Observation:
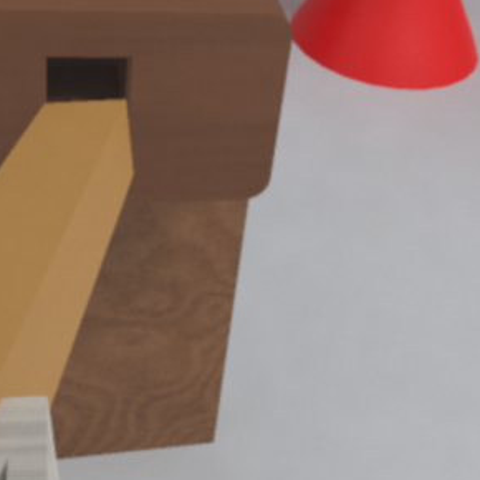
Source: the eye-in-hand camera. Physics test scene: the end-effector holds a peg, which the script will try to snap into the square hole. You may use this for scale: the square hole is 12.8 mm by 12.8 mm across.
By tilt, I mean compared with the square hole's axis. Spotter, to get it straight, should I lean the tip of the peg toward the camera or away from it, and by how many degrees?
Toward the camera, 14°
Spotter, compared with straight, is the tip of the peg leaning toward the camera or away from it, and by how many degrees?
Away from the camera, 14°
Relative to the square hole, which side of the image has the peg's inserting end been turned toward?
Right
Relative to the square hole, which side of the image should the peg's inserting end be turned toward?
Left
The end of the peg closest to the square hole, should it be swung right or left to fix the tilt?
It should be swung left.
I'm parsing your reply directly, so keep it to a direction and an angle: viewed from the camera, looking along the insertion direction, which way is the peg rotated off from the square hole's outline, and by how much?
counterclockwise 9°
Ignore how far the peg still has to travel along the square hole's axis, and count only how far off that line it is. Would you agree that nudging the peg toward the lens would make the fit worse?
No
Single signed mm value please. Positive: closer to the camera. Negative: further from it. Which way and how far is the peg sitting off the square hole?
-1.0
